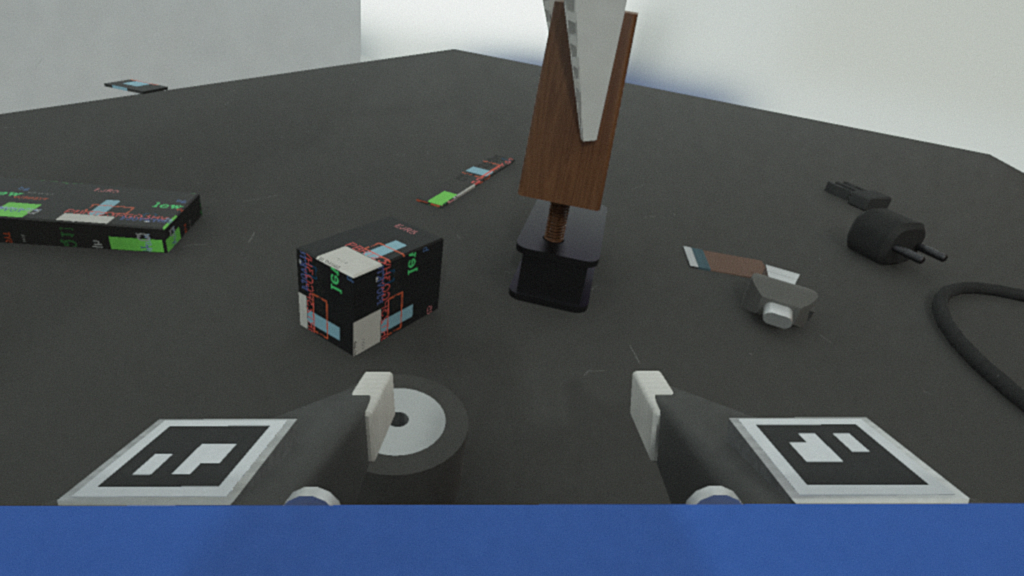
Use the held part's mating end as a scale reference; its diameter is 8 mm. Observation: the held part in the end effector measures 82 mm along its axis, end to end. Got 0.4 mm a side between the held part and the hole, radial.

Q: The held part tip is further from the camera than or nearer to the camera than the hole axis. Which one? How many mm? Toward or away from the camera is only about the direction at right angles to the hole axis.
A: 0.0 mm
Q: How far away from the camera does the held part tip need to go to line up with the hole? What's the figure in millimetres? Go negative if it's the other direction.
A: 0.0
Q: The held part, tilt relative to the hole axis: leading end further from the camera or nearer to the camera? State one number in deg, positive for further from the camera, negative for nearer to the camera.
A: 0
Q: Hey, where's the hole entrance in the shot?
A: x=553, y=238
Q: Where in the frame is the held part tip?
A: x=553, y=238
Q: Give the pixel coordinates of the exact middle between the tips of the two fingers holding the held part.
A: x=578, y=126
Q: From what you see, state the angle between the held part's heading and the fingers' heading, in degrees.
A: 12°
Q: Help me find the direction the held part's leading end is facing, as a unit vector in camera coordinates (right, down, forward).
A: [-0.14, 0.86, 0.49]
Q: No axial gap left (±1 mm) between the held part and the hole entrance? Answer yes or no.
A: Yes
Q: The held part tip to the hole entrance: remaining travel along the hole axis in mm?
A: 0.1 mm
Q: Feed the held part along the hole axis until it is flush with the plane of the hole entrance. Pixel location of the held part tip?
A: x=553, y=238
